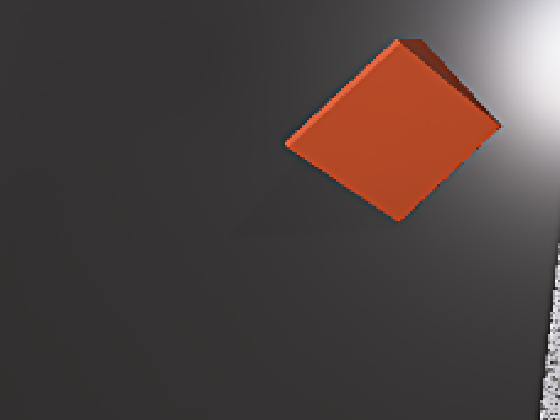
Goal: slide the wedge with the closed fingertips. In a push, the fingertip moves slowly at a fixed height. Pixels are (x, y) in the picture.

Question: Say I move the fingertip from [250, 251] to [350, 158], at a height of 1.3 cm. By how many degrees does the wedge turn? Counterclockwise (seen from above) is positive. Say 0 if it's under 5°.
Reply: 0
